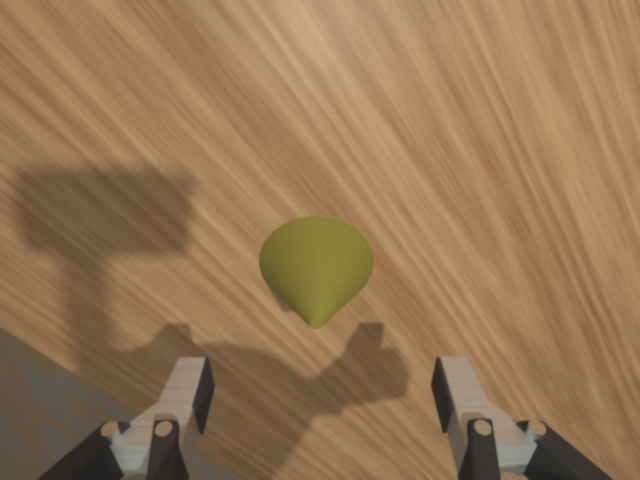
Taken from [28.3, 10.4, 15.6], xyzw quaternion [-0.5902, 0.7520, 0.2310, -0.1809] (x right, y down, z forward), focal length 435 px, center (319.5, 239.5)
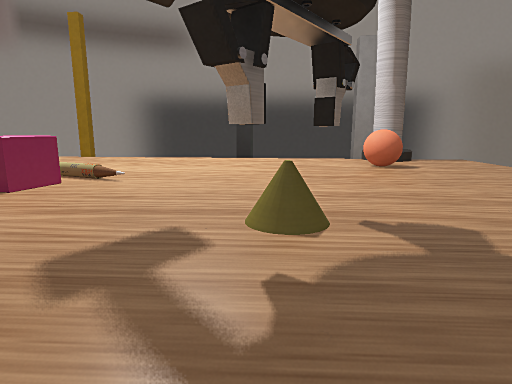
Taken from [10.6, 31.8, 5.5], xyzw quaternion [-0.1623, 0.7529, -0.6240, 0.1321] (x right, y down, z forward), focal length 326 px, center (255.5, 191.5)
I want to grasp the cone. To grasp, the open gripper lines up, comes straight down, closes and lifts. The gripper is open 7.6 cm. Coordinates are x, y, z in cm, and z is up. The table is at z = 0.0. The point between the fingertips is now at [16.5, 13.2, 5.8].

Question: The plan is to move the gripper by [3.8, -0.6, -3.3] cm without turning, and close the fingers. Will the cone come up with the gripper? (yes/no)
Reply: no
